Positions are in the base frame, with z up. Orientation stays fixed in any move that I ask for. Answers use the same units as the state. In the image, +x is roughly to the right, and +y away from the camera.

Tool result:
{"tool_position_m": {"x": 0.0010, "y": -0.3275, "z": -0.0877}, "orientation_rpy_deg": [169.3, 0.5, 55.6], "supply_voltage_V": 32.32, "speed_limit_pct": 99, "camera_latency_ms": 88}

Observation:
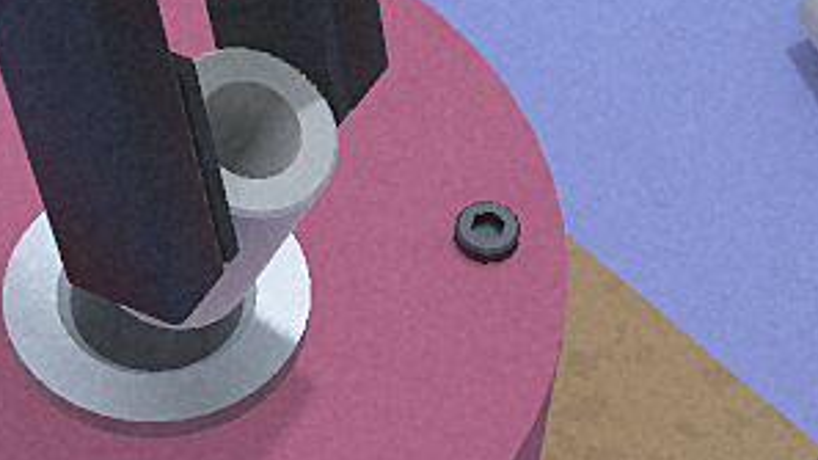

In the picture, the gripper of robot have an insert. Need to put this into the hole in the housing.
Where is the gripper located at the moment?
{"x": 0.0010, "y": -0.3275, "z": -0.0877}
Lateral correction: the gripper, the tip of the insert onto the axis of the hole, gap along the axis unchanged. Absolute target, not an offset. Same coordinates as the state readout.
{"x": -0.0008, "y": -0.3248, "z": -0.0877}
